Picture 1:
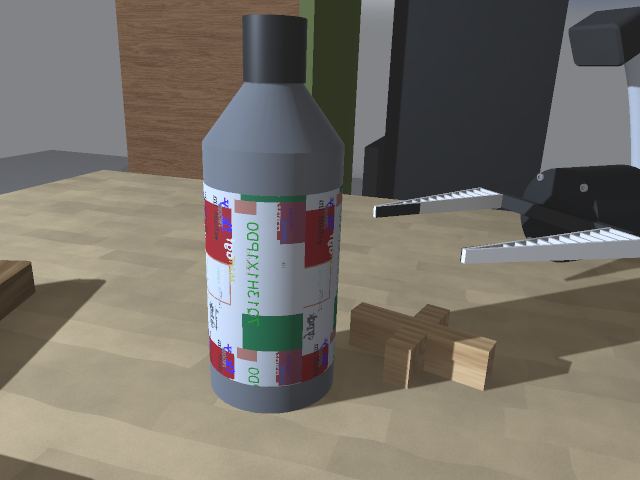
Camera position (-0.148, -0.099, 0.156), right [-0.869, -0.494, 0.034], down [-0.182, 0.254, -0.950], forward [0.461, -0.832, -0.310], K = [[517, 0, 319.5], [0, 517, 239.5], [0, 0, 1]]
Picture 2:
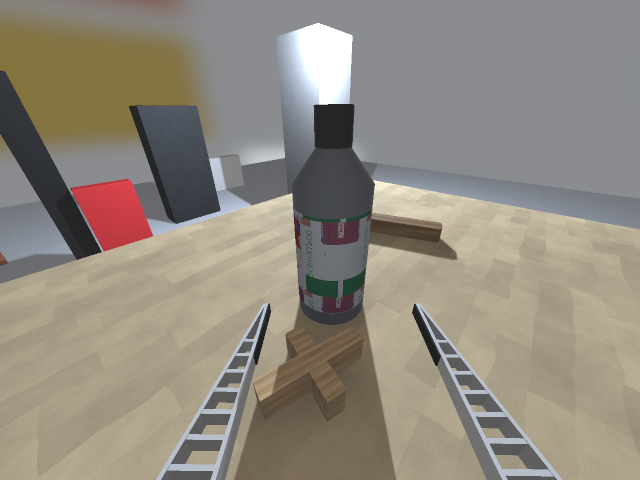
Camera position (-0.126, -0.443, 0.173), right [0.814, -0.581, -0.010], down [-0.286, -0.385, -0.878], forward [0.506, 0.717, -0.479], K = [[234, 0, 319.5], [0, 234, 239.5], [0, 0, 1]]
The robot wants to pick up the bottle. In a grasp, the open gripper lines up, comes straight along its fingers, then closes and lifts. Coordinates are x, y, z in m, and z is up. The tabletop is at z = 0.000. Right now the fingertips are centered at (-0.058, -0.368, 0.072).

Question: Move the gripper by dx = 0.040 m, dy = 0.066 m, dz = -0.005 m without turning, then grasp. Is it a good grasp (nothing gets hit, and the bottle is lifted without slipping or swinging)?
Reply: Yes

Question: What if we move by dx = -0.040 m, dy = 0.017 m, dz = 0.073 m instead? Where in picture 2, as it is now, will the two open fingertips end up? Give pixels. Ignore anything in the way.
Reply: (139, 191) and (347, 190)

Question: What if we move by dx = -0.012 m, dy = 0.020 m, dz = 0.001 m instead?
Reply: (238, 295) and (373, 295)

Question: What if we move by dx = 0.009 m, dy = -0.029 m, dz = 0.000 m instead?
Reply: (310, 332) and (472, 333)

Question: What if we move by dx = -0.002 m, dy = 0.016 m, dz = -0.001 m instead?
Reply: (257, 294) and (388, 294)

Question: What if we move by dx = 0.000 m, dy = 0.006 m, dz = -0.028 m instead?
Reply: (271, 333) and (397, 334)

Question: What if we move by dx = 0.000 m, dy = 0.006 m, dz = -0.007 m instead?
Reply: (267, 310) and (402, 310)

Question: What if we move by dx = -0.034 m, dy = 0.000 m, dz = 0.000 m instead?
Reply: (208, 336) and (371, 337)
